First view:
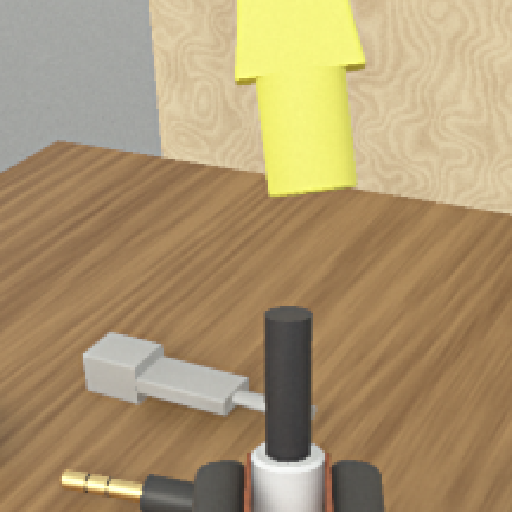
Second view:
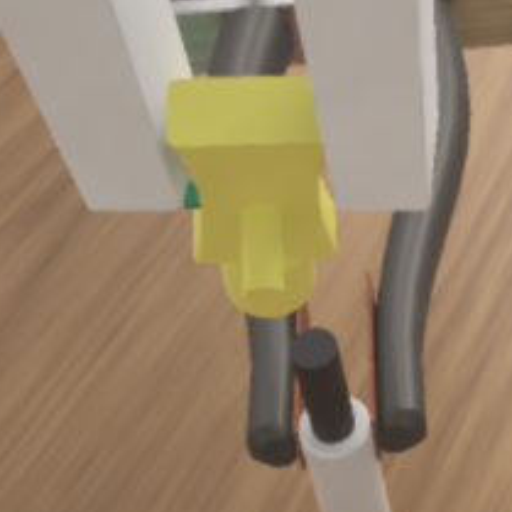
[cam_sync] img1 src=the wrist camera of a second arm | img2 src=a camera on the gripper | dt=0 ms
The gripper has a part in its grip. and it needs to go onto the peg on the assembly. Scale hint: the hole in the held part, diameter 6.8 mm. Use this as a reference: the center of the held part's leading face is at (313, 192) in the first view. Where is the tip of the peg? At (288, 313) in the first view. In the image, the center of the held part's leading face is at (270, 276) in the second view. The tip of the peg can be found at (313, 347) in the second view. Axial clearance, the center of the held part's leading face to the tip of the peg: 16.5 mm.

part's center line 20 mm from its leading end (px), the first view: (295, 28)
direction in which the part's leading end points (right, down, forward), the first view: [0.12, 0.97, 0.20]
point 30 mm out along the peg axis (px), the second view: (278, 211)
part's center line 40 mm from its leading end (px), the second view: (254, 131)
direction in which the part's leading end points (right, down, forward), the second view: [-0.16, 0.42, 0.89]
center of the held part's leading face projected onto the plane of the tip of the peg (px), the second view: (290, 347)
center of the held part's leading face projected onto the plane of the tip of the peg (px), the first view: (312, 314)
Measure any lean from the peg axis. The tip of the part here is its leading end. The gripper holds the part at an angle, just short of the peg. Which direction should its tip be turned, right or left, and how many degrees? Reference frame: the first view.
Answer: Left, 7.0 degrees
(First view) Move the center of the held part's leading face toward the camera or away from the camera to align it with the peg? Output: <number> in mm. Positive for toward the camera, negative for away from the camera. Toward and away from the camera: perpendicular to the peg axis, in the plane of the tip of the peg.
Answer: -0.5
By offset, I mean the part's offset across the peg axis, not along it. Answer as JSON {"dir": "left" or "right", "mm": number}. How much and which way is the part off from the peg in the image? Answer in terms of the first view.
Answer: {"dir": "right", "mm": 3.2}
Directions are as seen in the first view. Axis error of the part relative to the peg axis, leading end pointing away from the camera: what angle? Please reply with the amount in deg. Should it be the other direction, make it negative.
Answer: -14.5
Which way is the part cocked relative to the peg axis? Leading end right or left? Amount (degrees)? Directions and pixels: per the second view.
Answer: left, 3.7°
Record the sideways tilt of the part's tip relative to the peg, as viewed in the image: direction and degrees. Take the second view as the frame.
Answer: Left, 3.7°
